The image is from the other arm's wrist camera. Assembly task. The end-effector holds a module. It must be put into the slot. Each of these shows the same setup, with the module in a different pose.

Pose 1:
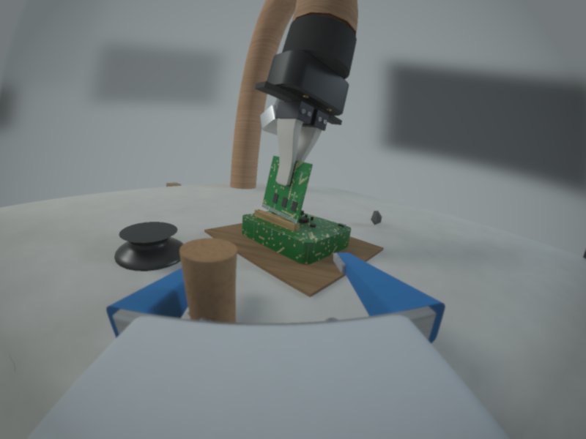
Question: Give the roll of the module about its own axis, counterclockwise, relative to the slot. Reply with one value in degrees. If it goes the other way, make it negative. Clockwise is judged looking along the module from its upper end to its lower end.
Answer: -4

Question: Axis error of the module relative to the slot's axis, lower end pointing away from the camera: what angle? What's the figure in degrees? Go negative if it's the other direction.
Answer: -1

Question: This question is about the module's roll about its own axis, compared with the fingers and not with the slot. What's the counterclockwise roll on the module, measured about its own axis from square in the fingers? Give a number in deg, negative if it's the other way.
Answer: 0

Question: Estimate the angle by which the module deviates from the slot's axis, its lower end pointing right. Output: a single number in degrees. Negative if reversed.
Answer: -8

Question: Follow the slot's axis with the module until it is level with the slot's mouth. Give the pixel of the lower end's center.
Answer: (278, 216)

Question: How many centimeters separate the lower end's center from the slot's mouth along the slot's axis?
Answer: 0.2 cm

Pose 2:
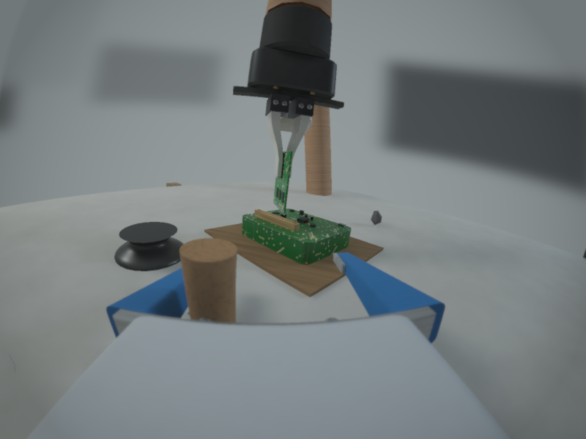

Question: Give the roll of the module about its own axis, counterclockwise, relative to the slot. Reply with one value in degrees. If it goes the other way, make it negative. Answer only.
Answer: -33

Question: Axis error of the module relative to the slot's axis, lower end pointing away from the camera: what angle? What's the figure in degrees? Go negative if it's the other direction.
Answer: -1

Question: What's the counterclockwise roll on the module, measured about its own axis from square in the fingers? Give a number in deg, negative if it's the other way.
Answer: 0

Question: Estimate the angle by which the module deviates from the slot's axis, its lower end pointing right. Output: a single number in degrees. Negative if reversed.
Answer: -1

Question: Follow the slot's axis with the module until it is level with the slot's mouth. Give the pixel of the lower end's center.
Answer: (277, 216)

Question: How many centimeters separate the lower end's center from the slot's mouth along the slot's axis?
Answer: 0.9 cm

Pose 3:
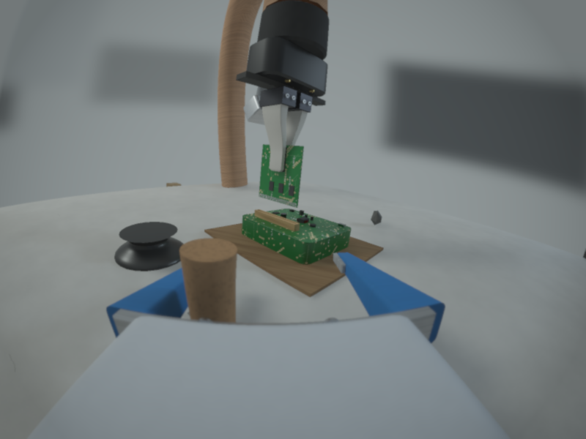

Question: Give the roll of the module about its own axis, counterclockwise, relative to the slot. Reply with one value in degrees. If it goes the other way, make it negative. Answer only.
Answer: 0

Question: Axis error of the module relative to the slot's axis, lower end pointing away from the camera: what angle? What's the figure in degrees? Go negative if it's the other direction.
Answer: 0

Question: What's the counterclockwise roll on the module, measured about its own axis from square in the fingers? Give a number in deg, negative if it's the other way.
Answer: 0

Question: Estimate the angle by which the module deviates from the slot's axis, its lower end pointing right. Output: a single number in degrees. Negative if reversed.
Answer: 0

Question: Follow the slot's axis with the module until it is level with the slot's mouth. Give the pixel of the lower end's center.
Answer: (275, 216)

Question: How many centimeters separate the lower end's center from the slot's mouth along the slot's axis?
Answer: 1.5 cm
